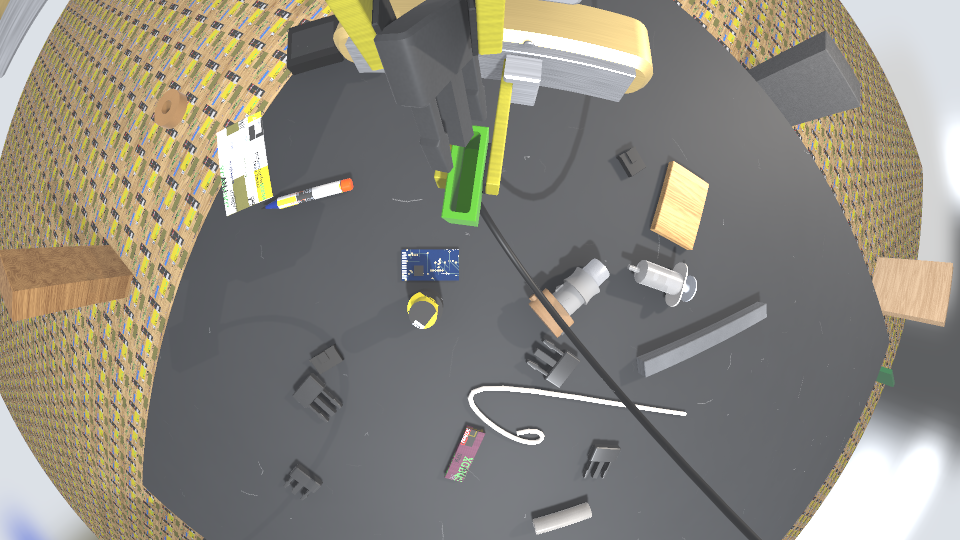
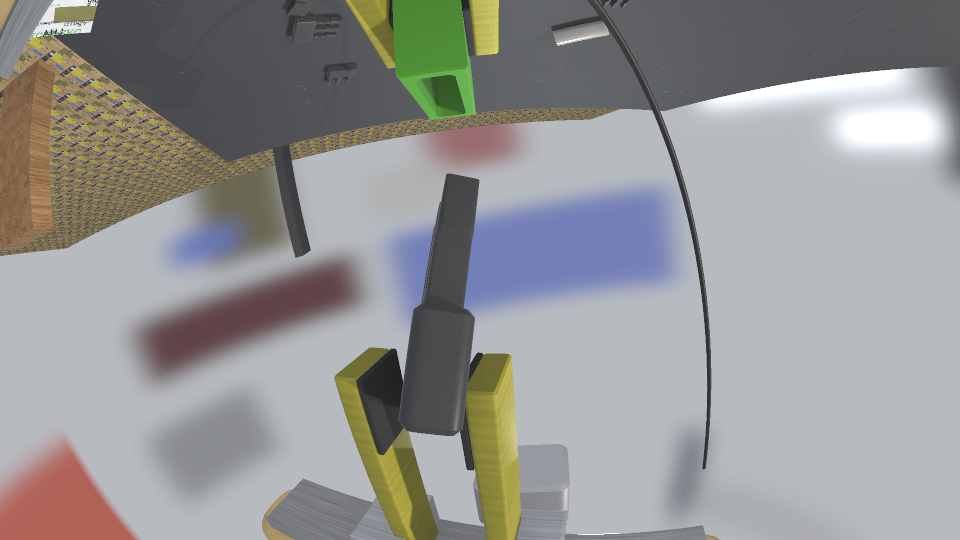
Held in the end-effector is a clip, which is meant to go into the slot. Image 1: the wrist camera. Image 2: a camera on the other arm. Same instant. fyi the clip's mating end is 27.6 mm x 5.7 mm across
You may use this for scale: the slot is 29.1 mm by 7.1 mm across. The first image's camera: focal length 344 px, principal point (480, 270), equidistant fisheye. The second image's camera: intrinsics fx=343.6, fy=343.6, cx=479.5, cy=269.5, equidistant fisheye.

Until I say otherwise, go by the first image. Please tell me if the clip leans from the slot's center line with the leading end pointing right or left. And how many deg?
right, 6°

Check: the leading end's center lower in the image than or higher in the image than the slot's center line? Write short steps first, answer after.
Leading end at (460, 140), slot at (465, 170)
Gap along the axis ≈ 23.2 mm
Pushed straight in, it lands at (465, 161)
Its miss has a component of 8.8 px up in the image
Scale that way ≈ 2.81 px/mm
Offset = 8.8 / 2.81 = 3.1 mm
So: higher

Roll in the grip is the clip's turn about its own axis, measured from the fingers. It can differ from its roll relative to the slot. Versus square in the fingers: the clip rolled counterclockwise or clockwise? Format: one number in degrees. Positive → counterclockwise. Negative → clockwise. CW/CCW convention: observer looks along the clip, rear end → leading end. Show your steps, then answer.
Across its leading end, its midline runs from (451, 139) to (469, 142)
Square in the fingers, that would run from (450, 142) to (470, 139)
So it's rolled about 28° clockwise
So: -28

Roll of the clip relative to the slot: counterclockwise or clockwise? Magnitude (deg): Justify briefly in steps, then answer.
Across its leading end, its midline runs from (451, 139) to (469, 142)
Matched to the slot, that would run from (450, 140) to (470, 140)
So it's rolled about 14° clockwise
So: clockwise, 14°

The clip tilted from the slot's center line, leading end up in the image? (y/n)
no

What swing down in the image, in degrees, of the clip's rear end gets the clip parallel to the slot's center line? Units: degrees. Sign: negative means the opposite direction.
31
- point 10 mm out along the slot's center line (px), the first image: (463, 163)
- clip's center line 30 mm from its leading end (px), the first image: (438, 43)
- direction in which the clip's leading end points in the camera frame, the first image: [0.13, 0.47, 0.87]
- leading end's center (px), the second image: (452, 209)
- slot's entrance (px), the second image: (444, 99)
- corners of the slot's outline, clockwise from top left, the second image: (412, 80), (454, 74), (466, 113), (437, 117)
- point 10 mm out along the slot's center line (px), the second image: (448, 145)
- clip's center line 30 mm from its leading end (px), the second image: (430, 364)
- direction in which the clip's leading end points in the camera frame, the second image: [0.11, -0.95, 0.31]
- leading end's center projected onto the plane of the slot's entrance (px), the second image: (441, 95)
